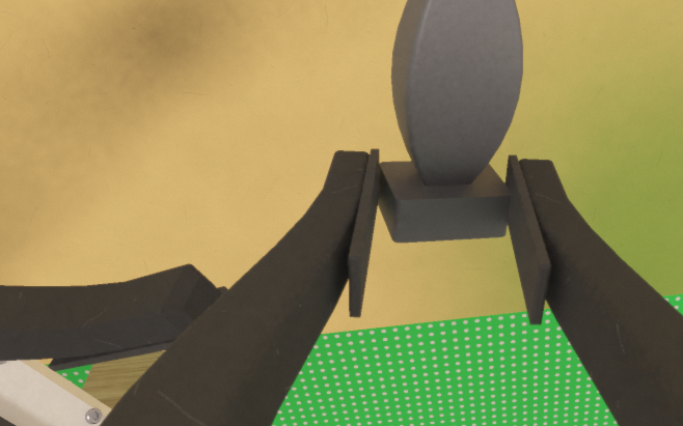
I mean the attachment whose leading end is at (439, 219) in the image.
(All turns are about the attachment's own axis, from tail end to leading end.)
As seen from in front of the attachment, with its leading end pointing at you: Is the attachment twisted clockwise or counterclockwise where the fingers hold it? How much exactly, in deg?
Clockwise, 15°
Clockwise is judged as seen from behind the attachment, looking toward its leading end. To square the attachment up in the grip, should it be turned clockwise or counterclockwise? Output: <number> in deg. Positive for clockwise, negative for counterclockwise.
15
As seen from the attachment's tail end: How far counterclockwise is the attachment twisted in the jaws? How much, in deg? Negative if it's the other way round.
15
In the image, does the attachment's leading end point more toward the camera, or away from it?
Away
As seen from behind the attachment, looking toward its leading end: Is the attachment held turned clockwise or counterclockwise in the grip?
Counterclockwise
